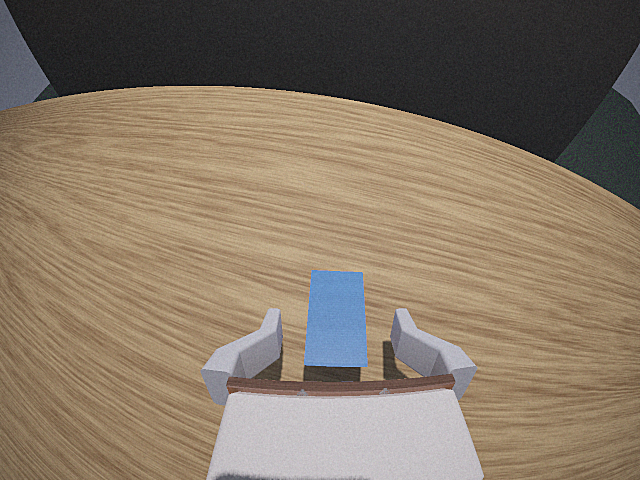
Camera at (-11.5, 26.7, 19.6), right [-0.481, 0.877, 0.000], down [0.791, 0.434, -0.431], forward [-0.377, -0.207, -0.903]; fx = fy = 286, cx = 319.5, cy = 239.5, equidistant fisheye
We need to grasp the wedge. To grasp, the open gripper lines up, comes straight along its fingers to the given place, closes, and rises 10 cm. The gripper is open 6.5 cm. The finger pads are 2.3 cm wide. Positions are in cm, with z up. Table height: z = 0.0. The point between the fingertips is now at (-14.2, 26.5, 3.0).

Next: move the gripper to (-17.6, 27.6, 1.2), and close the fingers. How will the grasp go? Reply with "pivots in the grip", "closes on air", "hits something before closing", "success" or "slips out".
hits something before closing
